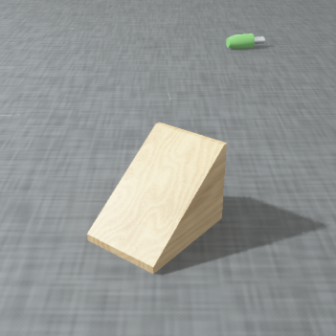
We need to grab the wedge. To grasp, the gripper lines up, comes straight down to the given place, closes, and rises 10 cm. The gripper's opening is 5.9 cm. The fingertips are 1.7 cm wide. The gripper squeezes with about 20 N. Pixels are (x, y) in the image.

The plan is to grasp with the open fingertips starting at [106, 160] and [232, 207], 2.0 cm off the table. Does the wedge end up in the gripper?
Yes
